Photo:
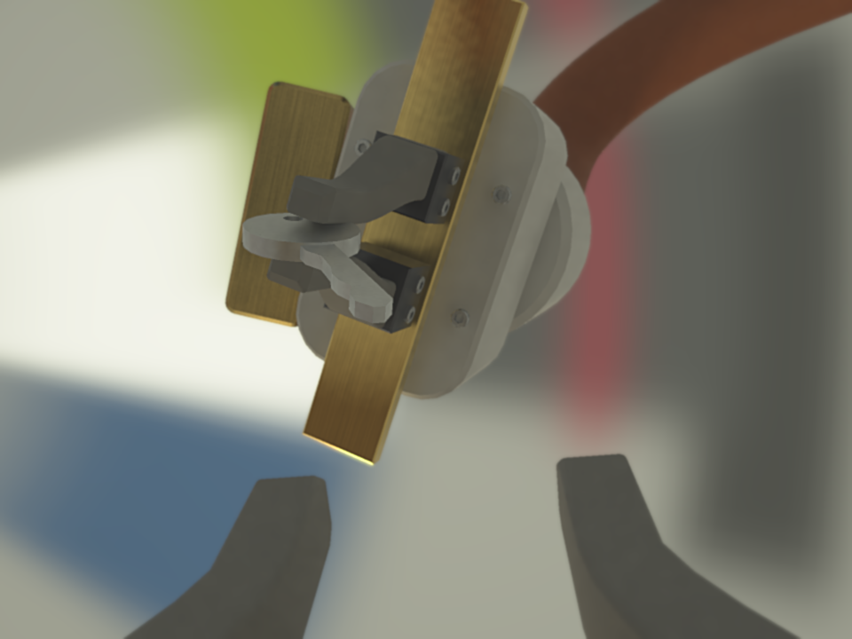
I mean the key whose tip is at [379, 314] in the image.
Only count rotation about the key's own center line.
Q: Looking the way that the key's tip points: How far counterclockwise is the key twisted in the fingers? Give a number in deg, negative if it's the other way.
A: -15.7
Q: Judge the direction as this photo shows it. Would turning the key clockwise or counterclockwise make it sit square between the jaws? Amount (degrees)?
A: 15.7° clockwise
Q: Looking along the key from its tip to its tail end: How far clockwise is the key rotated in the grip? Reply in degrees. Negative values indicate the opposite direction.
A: -15.7
